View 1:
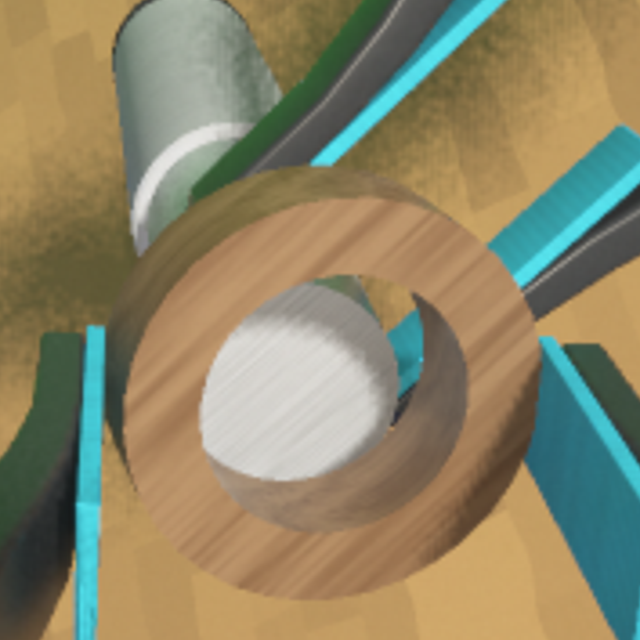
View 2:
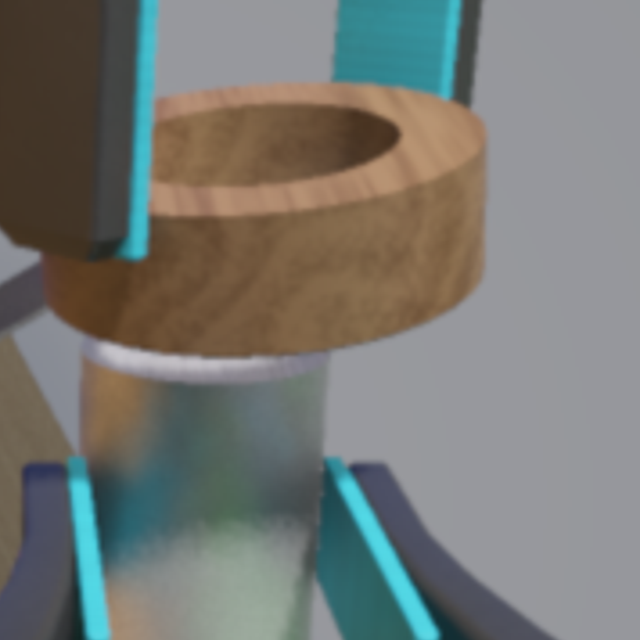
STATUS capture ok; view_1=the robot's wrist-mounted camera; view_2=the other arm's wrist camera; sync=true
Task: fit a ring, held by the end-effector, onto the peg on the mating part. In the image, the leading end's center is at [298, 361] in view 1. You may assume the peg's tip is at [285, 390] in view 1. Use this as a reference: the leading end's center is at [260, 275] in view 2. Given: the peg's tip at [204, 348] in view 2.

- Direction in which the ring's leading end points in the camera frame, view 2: [0.11, 0.89, 0.45]
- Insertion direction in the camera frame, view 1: [0.01, -0.36, 0.93]
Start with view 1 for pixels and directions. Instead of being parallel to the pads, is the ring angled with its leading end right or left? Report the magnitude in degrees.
Left, 11°
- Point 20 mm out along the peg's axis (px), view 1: [311, 475]
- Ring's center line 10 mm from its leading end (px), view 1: [331, 401]
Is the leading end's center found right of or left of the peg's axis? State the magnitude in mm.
Right, 2.0 mm
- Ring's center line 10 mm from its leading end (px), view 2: [254, 159]
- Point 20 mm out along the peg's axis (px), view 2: [214, 117]
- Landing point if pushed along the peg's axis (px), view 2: [255, 361]
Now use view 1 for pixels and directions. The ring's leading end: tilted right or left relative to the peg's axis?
Left
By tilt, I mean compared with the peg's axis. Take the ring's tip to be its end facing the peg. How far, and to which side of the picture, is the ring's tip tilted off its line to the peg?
9° to the left
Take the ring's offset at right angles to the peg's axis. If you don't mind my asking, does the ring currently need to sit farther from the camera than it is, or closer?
farther
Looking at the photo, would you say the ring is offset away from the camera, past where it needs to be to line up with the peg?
No
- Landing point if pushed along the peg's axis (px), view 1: [289, 333]
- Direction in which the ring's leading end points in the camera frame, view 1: [-0.15, -0.35, 0.92]
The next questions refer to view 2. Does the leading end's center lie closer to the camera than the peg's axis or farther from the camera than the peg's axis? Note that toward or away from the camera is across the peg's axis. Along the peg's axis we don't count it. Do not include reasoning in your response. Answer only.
Closer
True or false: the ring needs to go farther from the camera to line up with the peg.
True
